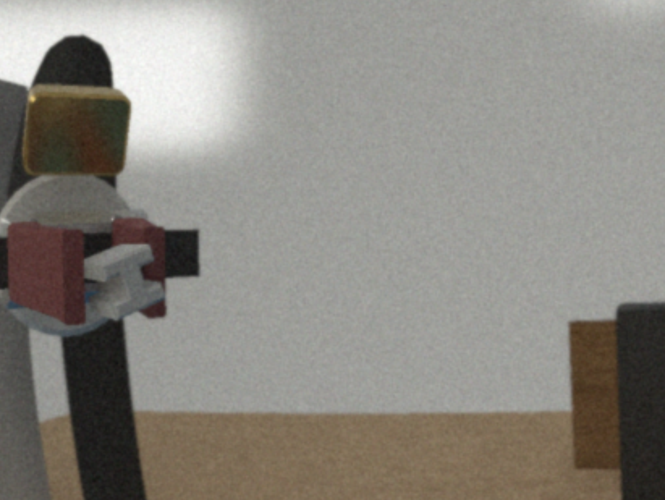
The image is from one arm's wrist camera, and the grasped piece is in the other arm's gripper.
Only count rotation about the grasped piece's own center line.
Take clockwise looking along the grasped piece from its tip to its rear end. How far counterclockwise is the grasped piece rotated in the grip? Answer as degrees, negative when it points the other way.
17.3

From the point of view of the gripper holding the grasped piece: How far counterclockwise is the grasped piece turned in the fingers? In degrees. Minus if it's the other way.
-17.3
